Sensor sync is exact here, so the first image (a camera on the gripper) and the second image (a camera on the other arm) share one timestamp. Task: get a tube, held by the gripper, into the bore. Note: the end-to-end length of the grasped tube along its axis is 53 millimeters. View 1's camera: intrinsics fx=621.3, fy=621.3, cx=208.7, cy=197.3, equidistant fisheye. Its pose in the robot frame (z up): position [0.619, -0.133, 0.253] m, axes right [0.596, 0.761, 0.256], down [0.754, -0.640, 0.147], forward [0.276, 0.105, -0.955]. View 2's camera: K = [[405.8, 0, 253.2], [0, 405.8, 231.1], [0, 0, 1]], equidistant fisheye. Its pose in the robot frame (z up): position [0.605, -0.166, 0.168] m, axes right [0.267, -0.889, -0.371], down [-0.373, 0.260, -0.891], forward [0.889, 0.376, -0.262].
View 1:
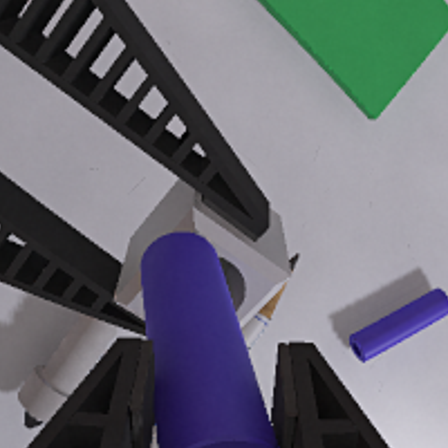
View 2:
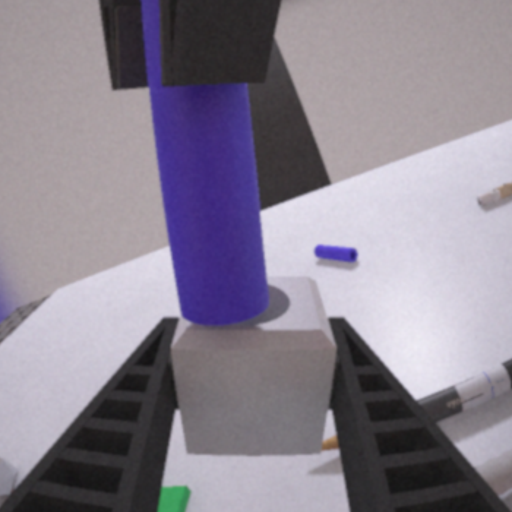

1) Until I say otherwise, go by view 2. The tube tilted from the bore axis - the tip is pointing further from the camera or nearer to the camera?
Nearer
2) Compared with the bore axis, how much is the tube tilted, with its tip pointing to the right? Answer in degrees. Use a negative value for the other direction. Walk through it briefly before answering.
Tip at [224, 305]
30 mm back along its center line: [201, 122]
If it were straight, that would be at [219, 121]
The difference has a component of 19.6 px to the left
At about 6.7 px/mm, that's 19.6 / 6.7 = 2.9 mm
Its back end leans asin(2.9 / 30) = 6° that way, so its tip points to the right
So: 6
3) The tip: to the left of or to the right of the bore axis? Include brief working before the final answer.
Tip at [224, 305], bore at [245, 301]
Gap along the axis ≈ 3.8 mm
Pushed straight in, it lands at [225, 324]
Its miss has a component of 20.8 px to the left
Scale that way ≈ 5.53 px/mm
Offset = 20.8 / 5.53 = 3.8 mm
So: Left
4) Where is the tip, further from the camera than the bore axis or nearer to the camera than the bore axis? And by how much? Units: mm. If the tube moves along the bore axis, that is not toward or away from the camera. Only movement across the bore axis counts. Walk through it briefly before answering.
View 2: tip at [224, 305], bore at [245, 301]
View 1: tip at [179, 266], bore at [203, 290]
Let g be the gap along the axis, d the offset away from view 2's camera, and s the offset to the right in view 2
s ≈ -3.8 mm
In view 2 it looks -0.7 mm out along the axis: 0.87 g + 0.5 d + 0.01 s = -0.7
In view 1 it looks -4.8 mm across the axis (right is positive): 0.84 d - 0.54 s = -4.8
Solving: g = 3.9 mm, d = -8.2 mm
So: Nearer, 8.2 mm
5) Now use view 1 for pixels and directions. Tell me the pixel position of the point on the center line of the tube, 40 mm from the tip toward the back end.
[209, 411]
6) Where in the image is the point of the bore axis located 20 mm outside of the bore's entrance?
[200, 351]
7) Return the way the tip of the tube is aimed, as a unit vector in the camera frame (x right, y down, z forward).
[-0.14, -0.40, 0.91]
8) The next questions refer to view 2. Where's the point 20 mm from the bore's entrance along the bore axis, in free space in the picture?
[244, 198]
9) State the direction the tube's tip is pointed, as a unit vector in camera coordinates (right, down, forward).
[0.10, 0.97, 0.22]
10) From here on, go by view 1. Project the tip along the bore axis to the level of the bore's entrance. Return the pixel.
[181, 256]
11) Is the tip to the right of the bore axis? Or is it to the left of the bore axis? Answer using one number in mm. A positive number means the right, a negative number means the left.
-5.0
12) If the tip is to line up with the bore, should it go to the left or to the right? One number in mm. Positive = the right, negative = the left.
5.0
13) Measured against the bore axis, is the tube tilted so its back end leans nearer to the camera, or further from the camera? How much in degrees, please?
Nearer, 1°
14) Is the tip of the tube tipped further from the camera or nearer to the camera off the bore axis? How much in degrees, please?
Further, 1°
